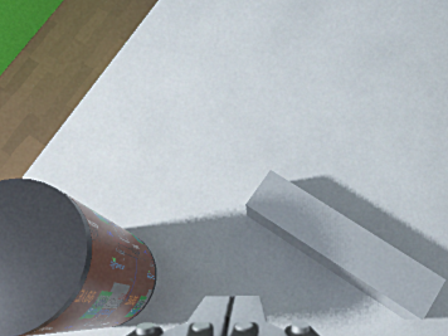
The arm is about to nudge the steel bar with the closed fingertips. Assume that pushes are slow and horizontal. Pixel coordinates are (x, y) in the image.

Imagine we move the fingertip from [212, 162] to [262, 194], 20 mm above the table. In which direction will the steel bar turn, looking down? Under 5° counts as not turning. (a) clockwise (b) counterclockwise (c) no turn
c
